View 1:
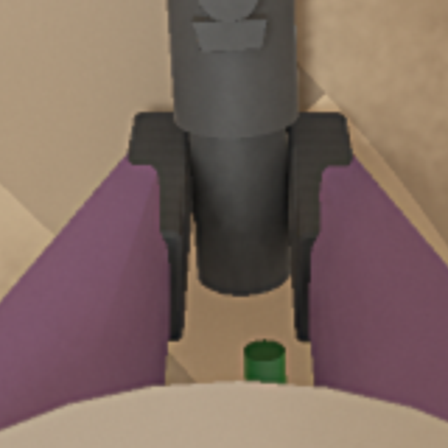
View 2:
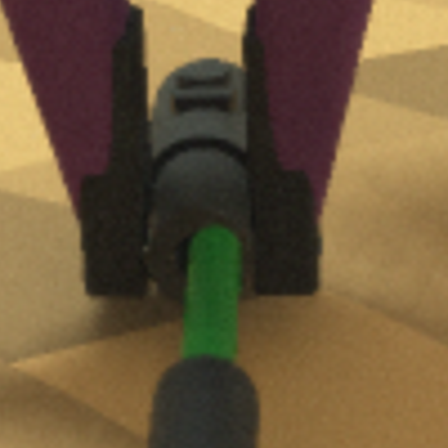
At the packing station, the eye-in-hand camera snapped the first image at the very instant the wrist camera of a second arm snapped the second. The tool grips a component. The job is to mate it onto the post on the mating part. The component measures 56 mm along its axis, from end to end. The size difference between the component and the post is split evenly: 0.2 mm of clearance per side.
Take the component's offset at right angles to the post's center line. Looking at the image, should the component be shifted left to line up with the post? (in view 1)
No

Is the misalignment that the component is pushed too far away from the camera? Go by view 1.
Yes
